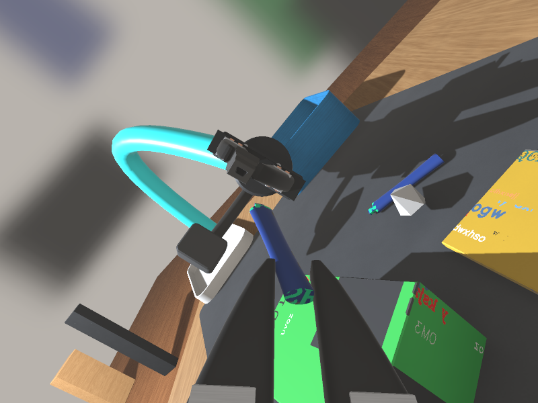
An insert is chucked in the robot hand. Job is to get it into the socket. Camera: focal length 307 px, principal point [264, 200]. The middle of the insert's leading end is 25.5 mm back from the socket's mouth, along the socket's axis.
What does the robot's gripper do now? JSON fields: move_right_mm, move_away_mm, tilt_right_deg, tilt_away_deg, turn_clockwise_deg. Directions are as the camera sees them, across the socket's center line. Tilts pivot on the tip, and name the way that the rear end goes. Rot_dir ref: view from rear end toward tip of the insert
{"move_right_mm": -13.4, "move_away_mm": -9.0, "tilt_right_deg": -16, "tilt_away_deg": -2, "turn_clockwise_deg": 11}

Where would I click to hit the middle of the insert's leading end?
[258, 206]

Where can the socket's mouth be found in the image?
[240, 172]

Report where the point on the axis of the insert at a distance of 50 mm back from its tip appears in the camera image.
[286, 264]

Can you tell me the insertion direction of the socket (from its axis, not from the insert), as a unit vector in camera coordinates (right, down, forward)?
[0.01, -0.43, 0.90]

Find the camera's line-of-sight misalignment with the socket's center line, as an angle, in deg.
21 deg

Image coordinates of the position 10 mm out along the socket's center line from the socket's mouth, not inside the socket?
[239, 177]

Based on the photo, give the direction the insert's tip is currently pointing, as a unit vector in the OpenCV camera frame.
[-0.25, -0.49, 0.84]

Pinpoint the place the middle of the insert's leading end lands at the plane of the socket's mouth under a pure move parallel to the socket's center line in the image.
[259, 188]

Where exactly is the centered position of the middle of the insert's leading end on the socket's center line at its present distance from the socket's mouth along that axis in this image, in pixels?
[236, 188]
